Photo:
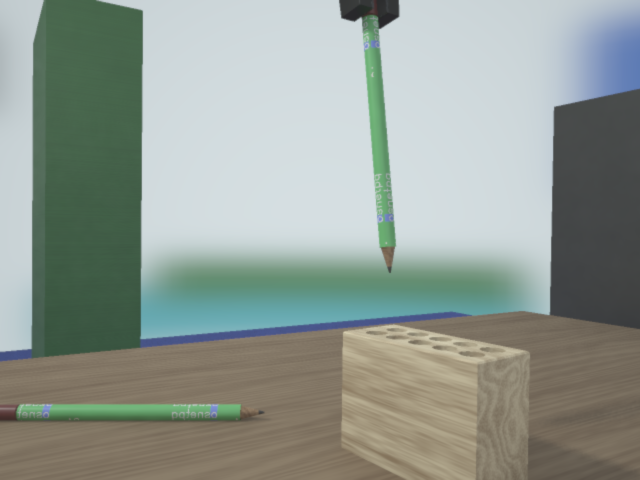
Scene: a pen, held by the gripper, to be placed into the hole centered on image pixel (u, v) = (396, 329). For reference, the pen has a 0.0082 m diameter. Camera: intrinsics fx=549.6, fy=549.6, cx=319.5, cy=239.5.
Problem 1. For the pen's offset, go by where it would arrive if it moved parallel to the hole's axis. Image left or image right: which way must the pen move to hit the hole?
Image right
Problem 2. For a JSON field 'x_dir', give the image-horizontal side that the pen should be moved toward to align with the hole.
right
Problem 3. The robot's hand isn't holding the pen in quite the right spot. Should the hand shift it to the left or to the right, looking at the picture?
It should shift it to the right.
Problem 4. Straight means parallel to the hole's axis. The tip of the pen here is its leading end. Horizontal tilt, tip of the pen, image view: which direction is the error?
Right
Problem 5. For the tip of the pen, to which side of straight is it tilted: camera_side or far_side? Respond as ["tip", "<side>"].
["tip", "camera_side"]
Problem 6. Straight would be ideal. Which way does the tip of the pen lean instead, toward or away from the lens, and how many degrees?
Toward the lens, 5°
